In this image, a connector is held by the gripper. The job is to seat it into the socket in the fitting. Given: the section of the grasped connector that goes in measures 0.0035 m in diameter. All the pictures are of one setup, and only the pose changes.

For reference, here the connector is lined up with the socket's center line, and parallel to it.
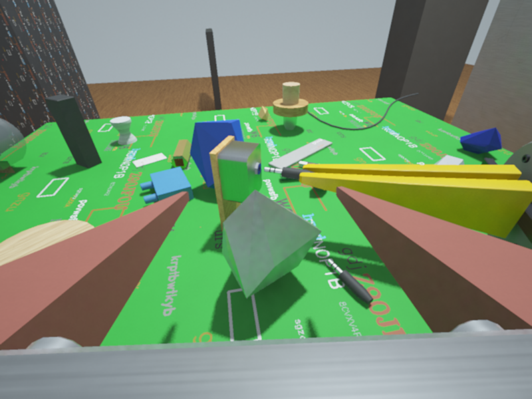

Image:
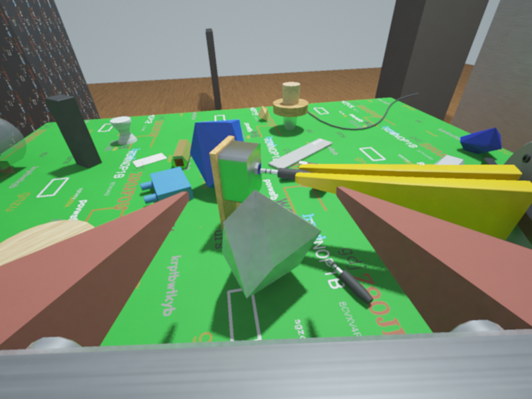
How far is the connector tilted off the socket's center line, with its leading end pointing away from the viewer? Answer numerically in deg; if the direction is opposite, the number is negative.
3
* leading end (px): [260, 170]
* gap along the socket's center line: 1.8 mm

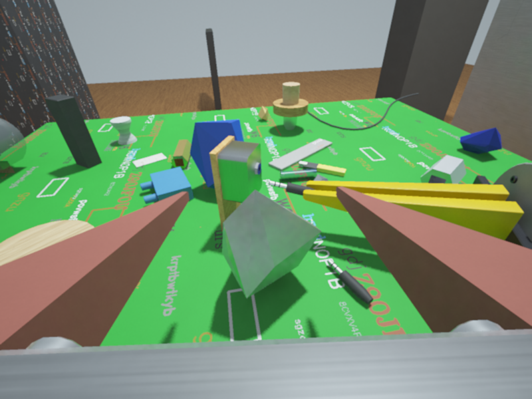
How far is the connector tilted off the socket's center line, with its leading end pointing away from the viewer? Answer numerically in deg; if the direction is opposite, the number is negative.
-18
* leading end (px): [268, 182]
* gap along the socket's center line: 7.8 mm

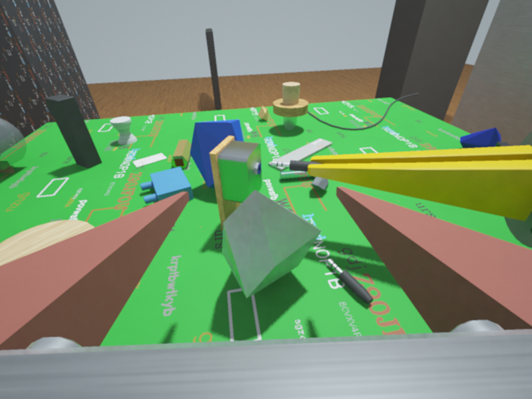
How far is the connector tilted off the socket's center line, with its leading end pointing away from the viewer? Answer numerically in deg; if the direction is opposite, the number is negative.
1
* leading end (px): [271, 163]
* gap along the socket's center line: 8.7 mm

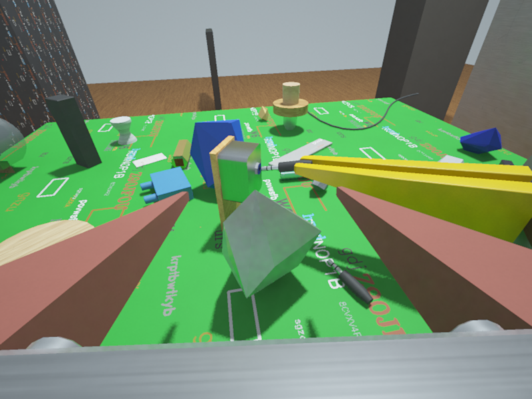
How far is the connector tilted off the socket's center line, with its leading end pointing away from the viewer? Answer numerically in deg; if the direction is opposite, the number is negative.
6
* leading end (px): [261, 169]
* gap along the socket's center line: 1.8 mm

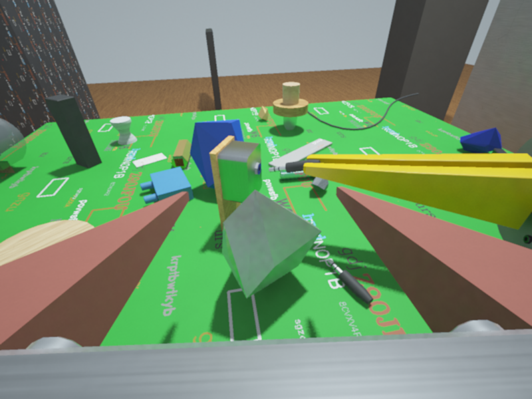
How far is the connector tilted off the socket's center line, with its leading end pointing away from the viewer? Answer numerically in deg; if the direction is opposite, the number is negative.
10
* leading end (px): [269, 170]
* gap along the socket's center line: 7.8 mm

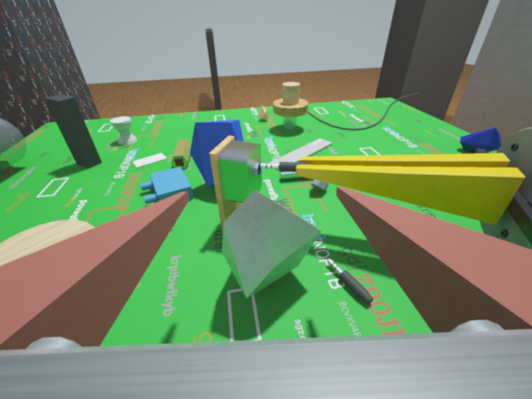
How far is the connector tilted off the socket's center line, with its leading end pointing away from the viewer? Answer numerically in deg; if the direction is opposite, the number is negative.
-11
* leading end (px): [260, 165]
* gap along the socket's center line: 0.4 mm

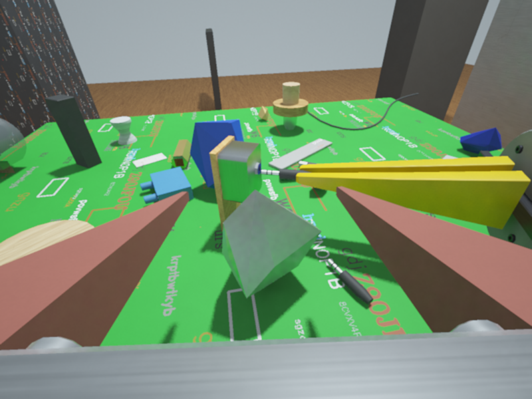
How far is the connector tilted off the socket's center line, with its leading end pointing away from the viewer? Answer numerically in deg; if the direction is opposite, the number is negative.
-5
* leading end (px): [261, 172]
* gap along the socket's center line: 1.2 mm
